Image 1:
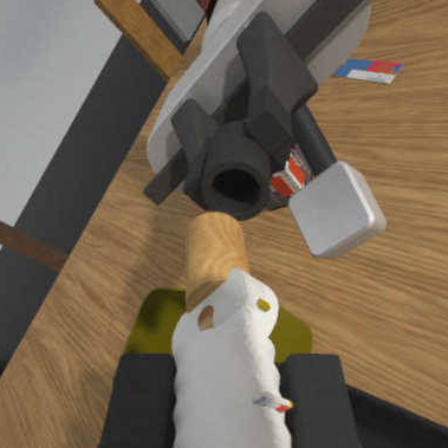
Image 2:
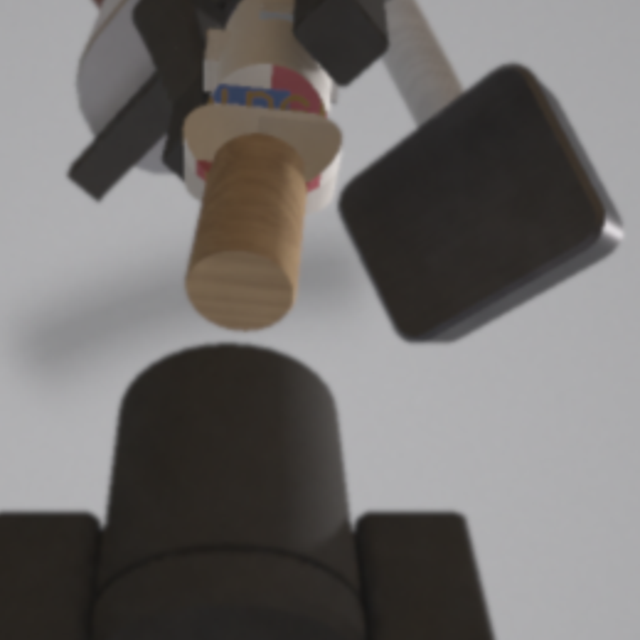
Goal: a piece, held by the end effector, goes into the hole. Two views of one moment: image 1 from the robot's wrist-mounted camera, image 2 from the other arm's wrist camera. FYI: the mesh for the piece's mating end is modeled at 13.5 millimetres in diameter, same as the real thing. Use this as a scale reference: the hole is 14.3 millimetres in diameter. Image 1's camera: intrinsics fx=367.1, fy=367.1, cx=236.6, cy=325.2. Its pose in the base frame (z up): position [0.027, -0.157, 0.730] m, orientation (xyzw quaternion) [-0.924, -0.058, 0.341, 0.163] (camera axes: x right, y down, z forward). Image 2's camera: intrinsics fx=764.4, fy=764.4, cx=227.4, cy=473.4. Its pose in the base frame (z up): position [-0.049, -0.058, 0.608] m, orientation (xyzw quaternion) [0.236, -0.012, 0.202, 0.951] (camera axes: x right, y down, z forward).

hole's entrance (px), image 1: (235, 193)
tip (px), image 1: (214, 235)
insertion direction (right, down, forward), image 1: [0.06, -0.79, 0.62]
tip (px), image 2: (239, 293)
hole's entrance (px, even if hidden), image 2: (227, 422)
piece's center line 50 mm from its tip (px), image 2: (275, 66)
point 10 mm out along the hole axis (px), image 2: (227, 348)
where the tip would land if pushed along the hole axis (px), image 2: (242, 463)
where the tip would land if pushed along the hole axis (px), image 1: (223, 175)

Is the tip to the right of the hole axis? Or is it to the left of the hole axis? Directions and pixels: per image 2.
right

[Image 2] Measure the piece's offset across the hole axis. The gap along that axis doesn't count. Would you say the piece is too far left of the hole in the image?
No

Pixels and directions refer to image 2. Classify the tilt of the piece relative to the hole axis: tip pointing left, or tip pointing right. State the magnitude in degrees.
left, 6.9 degrees

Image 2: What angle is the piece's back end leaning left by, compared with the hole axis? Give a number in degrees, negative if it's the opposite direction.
-6.9

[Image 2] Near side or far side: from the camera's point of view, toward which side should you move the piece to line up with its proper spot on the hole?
Near side

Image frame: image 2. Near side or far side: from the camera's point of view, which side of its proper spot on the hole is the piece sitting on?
Far side

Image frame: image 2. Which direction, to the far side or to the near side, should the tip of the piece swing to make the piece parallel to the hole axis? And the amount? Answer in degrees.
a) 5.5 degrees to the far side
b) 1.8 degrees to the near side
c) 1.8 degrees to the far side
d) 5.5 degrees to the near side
d

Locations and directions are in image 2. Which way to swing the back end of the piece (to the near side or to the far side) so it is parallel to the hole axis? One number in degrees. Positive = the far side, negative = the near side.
+5.5
